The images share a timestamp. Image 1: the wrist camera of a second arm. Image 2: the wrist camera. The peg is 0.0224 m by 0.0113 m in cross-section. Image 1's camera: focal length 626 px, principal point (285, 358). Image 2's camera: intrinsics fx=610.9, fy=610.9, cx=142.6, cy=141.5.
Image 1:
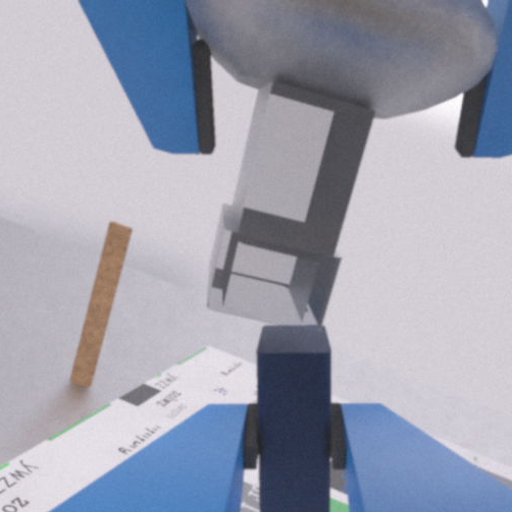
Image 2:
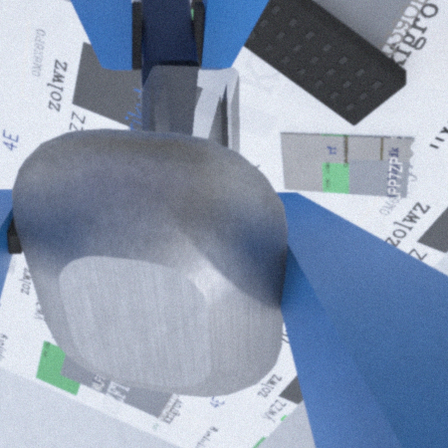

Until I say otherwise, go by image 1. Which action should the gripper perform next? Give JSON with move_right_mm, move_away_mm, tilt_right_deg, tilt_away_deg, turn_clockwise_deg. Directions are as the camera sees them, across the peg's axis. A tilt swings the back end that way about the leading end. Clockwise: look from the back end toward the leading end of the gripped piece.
{"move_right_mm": 5.7, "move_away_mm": -0.4, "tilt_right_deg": -15, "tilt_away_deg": 6, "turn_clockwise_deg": 7}
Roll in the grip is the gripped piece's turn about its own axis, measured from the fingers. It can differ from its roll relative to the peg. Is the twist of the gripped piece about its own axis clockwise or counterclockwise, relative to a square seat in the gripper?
Counterclockwise
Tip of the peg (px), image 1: (293, 337)
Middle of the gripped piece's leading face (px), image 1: (258, 296)
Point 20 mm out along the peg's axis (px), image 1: (293, 213)
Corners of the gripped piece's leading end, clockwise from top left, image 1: (208, 265), (298, 286), (321, 335), (206, 310)
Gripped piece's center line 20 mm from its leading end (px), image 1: (289, 173)
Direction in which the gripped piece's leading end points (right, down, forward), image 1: [-0.25, 0.91, 0.33]
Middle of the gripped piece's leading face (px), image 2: (198, 125)
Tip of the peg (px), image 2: (168, 103)
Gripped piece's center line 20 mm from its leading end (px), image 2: (178, 189)
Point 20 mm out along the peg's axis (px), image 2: (173, 172)
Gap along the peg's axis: 7 mm
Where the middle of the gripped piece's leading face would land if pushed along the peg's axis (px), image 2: (195, 104)
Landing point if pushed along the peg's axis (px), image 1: (259, 337)
